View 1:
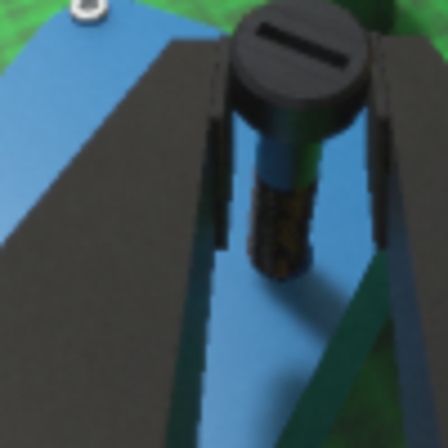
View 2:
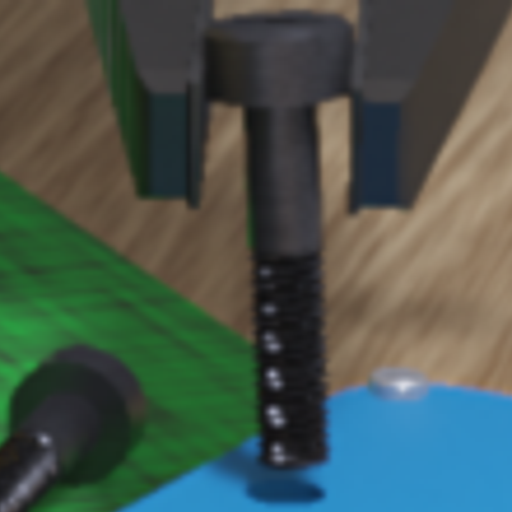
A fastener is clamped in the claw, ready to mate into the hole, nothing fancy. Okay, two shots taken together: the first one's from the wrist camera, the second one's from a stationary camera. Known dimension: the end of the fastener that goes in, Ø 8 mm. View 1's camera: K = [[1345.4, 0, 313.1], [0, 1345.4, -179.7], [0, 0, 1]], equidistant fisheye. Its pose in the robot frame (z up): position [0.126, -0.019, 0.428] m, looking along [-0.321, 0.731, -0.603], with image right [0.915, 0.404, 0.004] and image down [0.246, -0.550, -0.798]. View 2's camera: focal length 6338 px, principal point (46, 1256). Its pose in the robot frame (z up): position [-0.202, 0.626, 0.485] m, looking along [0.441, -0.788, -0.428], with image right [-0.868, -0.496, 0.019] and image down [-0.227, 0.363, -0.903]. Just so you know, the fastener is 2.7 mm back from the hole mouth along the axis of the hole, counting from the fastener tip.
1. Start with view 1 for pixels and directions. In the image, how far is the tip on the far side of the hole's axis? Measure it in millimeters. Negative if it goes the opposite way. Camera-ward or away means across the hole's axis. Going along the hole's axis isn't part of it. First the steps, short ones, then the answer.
View 1: tip at (276, 253), hole at (282, 255)
View 2: tip at (294, 462), hole at (285, 492)
Let g be the gap along the axis, d the offset away from view 1's camera, and s the offset to the right in view 1
s ≈ -0.8 mm
In view 1 it looks 0.2 mm out along the axis: 0.57 g + 0.82 d = 0.2
In view 2 it looks 3.1 mm out along the axis: 0.95 g - 0.32 d + 0.01 s = 3.1
Solving: g = 2.7 mm, d = -1.6 mm
Answer: -1.6
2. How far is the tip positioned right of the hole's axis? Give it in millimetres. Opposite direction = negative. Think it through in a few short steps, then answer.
Tip at (276, 253), hole at (282, 255)
Gap along the axis ≈ 2.7 mm
Pushed straight in, it lands at (276, 265)
Its miss has a component of 6.1 px left
Scale that way ≈ 7.54 px/mm
Offset = 6.1 / 7.54 = 0.8 mm
Answer: -0.8
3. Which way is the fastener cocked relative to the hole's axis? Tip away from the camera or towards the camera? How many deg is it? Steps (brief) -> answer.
If it were straight, the fastener would be seen about 35° from end-on
It's seen about 29° from end-on
Its top leans 35 - 29 = 6° towards the camera, so its tip points away from the camera
Answer: away, 6°
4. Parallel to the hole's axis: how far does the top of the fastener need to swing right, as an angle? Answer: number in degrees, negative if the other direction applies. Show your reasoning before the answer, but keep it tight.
Tip at (276, 253)
30 mm back along its center line: (292, 126)
If it were straight, that would be at (271, 106)
The difference has a component of 19.9 px right
At about 8.79 px/mm, that's 19.9 / 8.79 = 2.3 mm
Its top leans asin(2.3 / 30) = 4° that way, so its tip points left
Answer: -4
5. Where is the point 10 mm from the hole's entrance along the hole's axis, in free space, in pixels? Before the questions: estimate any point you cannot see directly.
(281, 211)
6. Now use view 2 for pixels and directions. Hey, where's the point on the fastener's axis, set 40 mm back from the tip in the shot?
(279, 70)
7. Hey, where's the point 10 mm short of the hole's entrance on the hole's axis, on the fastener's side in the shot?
(288, 398)
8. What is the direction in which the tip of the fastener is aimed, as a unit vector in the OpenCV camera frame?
[0.05, 0.94, 0.33]
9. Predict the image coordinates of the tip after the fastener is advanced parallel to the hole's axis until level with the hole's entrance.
(293, 487)
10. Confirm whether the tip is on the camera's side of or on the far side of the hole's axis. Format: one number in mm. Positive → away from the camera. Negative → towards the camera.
1.6
